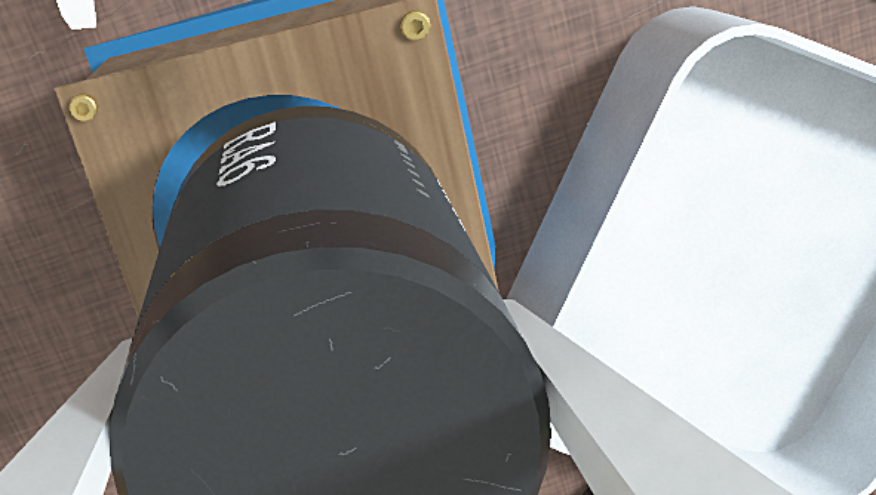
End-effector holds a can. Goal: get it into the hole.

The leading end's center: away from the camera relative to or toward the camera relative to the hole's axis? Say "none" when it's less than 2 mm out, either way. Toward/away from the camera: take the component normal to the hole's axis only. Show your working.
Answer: Leading end at (309, 238), hole at (281, 220)
Gap along the axis ≈ 20.0 mm
Pushed straight in, it lands at (312, 199)
Its miss has a component of 24.7 px toward the camera
Scale that way ≈ 3.98 px/mm
Offset = 24.7 / 3.98 = 6.2 mm
Answer: toward
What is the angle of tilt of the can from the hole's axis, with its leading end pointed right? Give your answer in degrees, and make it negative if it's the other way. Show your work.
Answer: Leading end at (309, 238)
50 mm back along its center line: (323, 370)
If it were straight, that would be at (298, 382)
The difference has a component of 23.1 px right
At about 6.59 px/mm, that's 23.1 / 6.59 = 3.5 mm
Its tail end leans asin(3.5 / 50) = 4° that way, so its leading end points left
Answer: -4
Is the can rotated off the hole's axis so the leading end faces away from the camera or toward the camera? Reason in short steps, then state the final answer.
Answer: If it were straight, the can would be seen about 26° from end-on
It's seen about 24° from end-on
Its tail end leans 26 - 24 = 2° toward the camera, so its leading end points away from the camera
Answer: away
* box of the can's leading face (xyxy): [180, 114, 438, 351]
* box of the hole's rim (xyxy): [152, 95, 413, 334]
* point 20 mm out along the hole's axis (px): (275, 261)
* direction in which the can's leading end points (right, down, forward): [-0.03, -0.29, 0.96]
